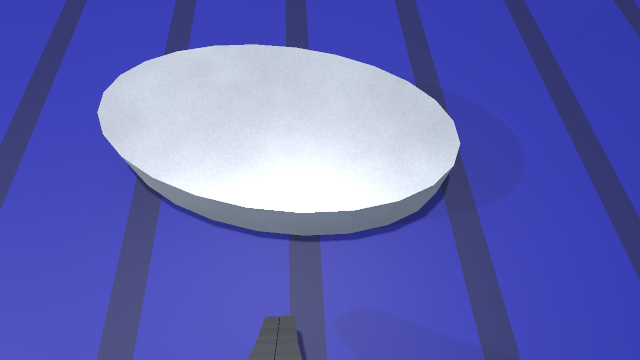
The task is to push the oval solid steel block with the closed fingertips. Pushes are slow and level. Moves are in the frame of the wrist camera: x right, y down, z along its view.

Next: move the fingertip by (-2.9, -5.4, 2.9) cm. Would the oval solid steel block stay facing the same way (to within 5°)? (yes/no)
no

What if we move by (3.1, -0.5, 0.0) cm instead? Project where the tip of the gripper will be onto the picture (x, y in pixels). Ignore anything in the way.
(395, 304)

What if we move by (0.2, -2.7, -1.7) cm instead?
(282, 228)

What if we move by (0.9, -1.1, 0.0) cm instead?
(313, 282)
